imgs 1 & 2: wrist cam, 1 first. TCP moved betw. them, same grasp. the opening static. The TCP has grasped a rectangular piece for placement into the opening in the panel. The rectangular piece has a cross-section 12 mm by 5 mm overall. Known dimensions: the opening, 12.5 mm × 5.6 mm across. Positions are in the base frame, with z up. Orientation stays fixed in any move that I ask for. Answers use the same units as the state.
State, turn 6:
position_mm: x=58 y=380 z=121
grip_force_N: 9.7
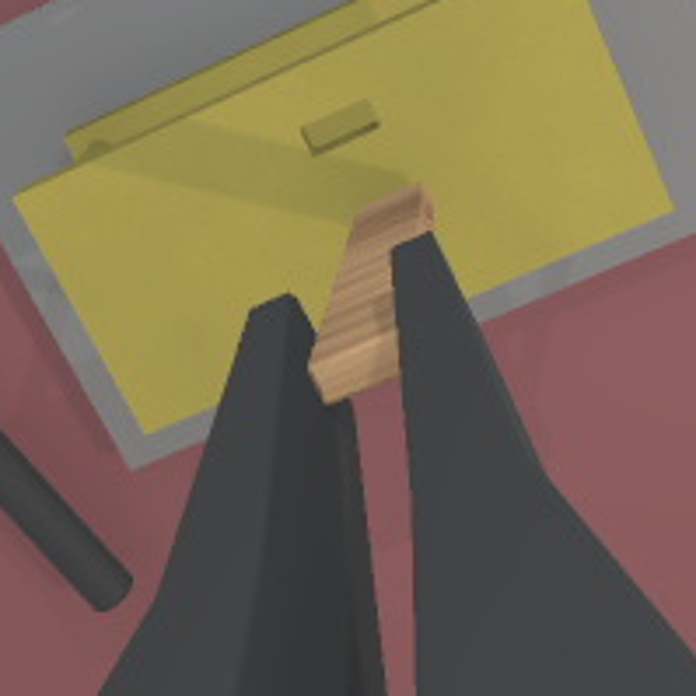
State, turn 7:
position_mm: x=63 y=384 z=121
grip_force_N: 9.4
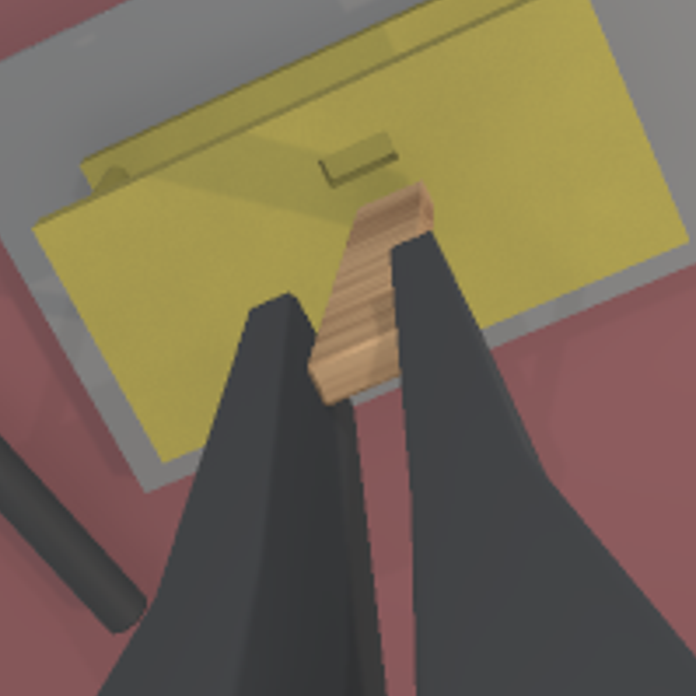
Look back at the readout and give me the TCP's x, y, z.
x=63 y=384 z=121
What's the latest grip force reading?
9.4 N
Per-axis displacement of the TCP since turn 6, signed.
x=5 y=4 z=0
